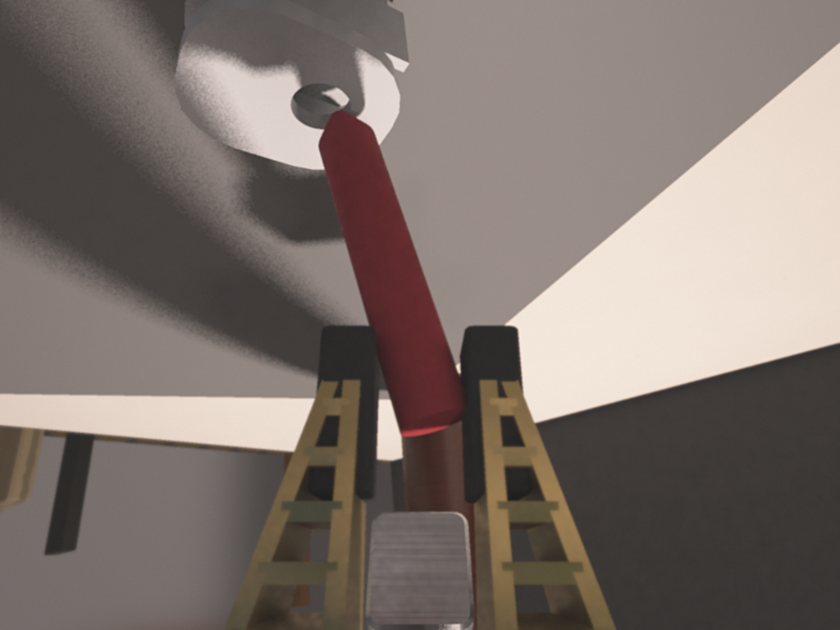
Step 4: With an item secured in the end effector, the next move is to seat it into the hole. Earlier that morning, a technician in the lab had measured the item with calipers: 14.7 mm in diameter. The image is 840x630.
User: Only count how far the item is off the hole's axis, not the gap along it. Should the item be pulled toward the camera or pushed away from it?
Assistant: pulled
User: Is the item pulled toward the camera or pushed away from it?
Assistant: pushed
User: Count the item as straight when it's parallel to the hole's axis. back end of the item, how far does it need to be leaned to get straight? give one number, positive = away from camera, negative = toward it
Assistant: +2°
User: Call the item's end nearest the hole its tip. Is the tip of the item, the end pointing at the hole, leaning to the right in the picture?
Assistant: No
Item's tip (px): (339, 117)
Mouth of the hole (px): (321, 107)
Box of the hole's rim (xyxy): [290, 83, 351, 129]
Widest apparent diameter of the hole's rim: 61 px
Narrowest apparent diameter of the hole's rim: 45 px
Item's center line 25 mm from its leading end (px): (363, 192)
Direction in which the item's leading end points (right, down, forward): [-0.29, -0.87, 0.41]
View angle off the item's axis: 44°
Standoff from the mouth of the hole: 2 mm
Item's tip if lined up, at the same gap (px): (321, 113)
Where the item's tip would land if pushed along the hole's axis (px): (339, 111)
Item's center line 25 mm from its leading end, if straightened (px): (342, 196)
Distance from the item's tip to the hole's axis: 5 mm
